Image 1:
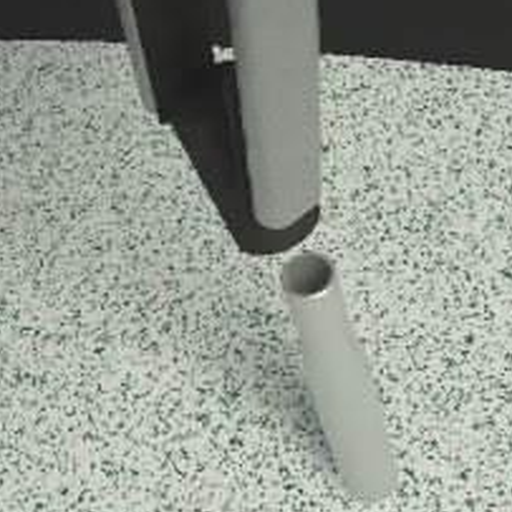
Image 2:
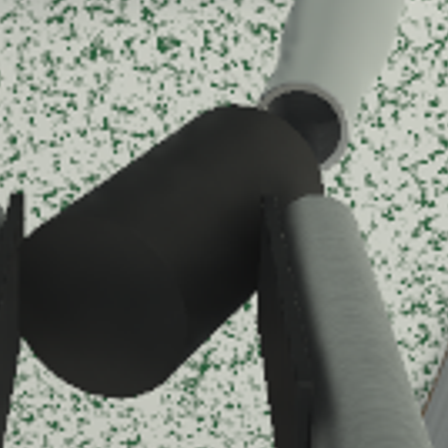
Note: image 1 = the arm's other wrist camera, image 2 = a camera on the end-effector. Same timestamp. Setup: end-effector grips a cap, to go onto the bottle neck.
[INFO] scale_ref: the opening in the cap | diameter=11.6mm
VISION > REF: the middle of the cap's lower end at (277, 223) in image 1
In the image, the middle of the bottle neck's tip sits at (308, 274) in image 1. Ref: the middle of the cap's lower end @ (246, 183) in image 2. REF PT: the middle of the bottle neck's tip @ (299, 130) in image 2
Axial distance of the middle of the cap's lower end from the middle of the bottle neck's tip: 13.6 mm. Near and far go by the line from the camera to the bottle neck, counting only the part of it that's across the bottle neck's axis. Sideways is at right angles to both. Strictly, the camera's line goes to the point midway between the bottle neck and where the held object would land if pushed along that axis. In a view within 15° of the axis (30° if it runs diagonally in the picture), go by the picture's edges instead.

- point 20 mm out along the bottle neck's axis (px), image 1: (287, 208)
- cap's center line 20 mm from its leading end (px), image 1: (235, 140)
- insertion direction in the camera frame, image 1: [0.15, 0.41, 0.90]
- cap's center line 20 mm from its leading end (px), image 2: (155, 259)
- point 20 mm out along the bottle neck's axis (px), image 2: (271, 198)
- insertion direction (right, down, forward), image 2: [0.22, -0.16, 0.96]
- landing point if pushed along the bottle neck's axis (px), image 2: (267, 138)
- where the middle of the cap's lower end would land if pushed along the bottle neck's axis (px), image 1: (291, 267)
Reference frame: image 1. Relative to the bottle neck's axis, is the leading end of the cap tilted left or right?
right
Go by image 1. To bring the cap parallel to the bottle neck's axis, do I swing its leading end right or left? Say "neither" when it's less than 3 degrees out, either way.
left
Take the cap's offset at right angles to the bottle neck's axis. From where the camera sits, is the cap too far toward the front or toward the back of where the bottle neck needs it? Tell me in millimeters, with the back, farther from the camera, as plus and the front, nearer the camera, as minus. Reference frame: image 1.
+2.5 mm
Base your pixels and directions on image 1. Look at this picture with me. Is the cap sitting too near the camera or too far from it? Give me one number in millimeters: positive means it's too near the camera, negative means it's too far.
-2.5 mm
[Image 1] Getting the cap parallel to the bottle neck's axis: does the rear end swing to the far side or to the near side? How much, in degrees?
12 degrees to the near side
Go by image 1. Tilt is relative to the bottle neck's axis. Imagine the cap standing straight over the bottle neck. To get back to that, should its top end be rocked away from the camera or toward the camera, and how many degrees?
Toward the camera, 12 degrees.
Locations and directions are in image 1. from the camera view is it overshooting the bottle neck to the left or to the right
to the left
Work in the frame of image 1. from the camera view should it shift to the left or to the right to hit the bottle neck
to the right
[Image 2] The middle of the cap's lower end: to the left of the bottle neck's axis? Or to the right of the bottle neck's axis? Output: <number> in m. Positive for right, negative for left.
-0.0028
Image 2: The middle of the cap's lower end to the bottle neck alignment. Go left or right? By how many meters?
0.0028 m right
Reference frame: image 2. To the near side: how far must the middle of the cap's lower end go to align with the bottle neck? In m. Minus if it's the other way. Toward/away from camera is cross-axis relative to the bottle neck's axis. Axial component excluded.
0.0023
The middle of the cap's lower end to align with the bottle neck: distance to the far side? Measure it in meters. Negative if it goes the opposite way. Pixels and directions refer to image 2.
-0.0023
